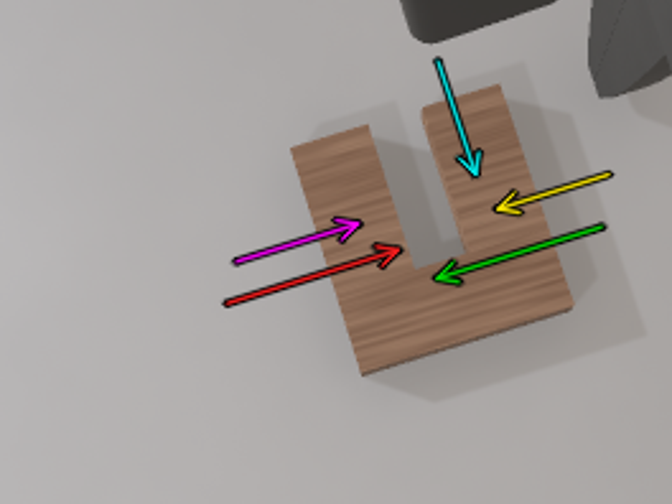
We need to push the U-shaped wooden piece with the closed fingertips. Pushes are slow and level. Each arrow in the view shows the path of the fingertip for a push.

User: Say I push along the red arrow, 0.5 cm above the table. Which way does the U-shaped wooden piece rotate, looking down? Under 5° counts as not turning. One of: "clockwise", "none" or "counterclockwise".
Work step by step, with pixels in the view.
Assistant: The push goes from (226, 303) to (398, 250).
In the view, it goes mostly right.
The center of mass is at (433, 238).
The push's line passes through the center of mass.
Pushing right, through the center of mass, slides it with almost no turn.
Answer: none
